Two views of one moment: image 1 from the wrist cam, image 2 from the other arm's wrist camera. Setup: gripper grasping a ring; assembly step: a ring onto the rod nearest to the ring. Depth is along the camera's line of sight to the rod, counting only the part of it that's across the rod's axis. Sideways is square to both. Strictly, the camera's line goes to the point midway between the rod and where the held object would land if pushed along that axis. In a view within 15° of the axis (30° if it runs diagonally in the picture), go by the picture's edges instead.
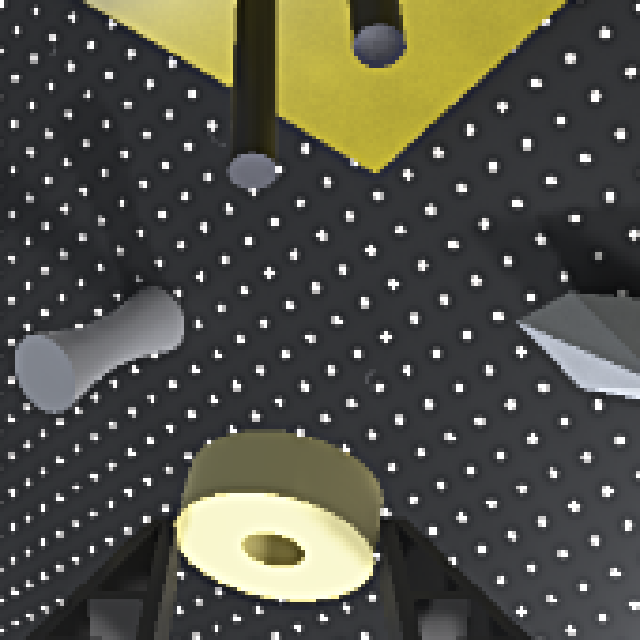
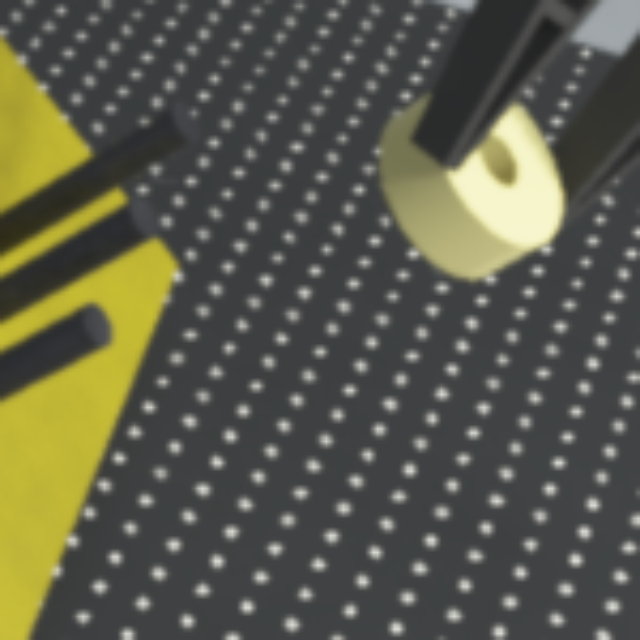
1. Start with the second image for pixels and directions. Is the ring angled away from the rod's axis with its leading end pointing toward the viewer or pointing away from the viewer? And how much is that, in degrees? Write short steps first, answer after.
Leading end at (441,196)
10 mm back along its center line: (499,159)
If it were straight, that would be at (506,162)
The difference has a component of 4.0 px toward the viewer
At about 2.65 px/mm, that's 4.0 / 2.65 = 1.5 mm
Its back end leans asin(1.5 / 10) = 9° that way, so its leading end points away from the viewer
Answer: 9° away

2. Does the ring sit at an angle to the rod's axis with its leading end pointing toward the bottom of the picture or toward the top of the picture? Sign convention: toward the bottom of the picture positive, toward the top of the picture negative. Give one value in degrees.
+5

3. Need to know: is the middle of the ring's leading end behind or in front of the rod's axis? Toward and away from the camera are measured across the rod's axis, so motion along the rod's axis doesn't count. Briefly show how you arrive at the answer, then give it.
The second image: leading end at (441,196), rod at (98,324)
The first image: leading end at (286,488), rod at (252,171)
Let g be the gap along the axis, d the offset away from the second image's camera, and s the offset downward in the second image
s ≈ 6.9 mm
In the second image it looks 50.9 mm out along the axis: 0.86 g + 0.52 d - 0.01 s = 50.9
In the first image it looks 5.4 mm across the axis (right is positive): 0.86 d + 0.51 s = 5.4
Solving: g = 57.9 mm, d = 2.2 mm
Answer: behind
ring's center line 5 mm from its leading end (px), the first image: (279,519)
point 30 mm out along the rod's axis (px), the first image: (249,308)
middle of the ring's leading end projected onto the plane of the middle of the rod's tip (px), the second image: (122,358)
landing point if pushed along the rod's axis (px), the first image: (284,194)

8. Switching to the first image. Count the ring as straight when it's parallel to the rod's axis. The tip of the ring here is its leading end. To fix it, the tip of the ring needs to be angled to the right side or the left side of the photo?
It needs to be angled to the left side.

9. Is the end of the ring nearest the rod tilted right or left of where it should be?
right

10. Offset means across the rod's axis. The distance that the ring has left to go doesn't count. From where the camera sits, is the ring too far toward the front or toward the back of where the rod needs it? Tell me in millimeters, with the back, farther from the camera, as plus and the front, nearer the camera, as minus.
+4.9 mm

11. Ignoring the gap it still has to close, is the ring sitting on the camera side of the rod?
No
